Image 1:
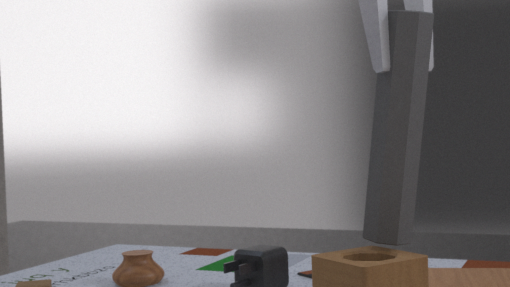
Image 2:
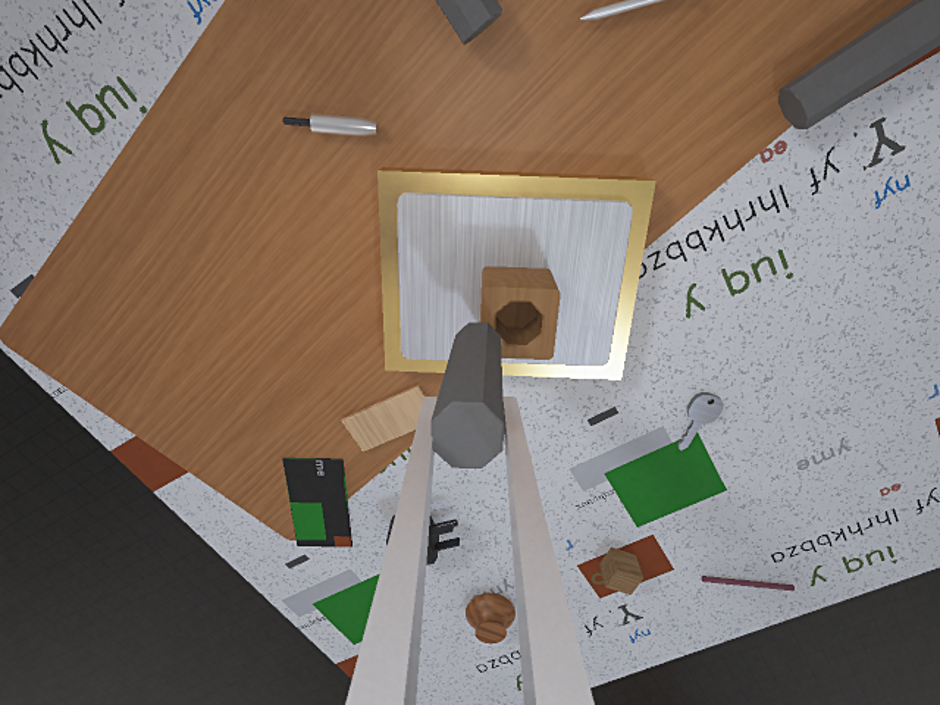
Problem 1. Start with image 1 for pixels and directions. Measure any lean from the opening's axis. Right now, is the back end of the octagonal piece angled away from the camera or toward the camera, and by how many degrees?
Toward the camera, 5 degrees
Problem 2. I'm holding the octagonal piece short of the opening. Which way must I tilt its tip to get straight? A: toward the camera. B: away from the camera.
A
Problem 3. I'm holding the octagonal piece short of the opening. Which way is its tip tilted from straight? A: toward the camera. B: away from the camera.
B
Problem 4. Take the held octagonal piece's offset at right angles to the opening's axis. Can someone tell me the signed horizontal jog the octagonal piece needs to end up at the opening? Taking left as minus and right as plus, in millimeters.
-7.9 mm
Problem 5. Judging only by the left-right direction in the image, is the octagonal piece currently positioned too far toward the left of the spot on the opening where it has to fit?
No
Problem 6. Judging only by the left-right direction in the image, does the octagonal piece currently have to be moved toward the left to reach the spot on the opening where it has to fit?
Yes
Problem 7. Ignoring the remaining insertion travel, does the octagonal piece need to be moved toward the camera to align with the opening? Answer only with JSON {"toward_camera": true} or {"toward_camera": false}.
{"toward_camera": true}
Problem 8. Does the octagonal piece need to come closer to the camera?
Yes.
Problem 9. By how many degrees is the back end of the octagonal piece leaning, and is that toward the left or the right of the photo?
7°, toward the right.
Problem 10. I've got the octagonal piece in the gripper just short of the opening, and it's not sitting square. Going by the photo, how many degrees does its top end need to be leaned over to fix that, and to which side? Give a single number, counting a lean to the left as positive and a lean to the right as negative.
7°
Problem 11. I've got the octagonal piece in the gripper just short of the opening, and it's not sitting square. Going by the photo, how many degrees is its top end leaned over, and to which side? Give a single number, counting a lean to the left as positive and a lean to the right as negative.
-7°
